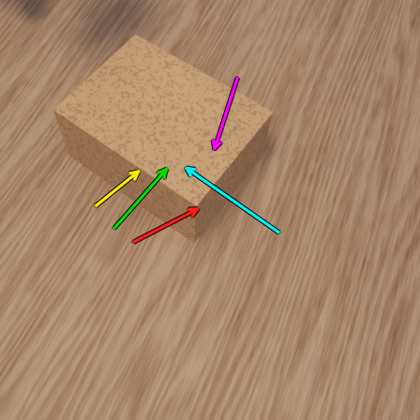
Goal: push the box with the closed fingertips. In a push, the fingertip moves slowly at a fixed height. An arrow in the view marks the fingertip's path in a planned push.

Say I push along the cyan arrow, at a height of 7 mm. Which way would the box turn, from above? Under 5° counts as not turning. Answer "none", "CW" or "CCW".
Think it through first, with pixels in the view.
The push goes from [278, 232] to [186, 168].
In the view, it goes mostly left.
The center of mass is at [163, 135]. Projected to the push's height, it's at [164, 151].
The push's line passes through the center of mass.
Pushing left, through the center of mass, slides it with almost no turn.
Answer: none
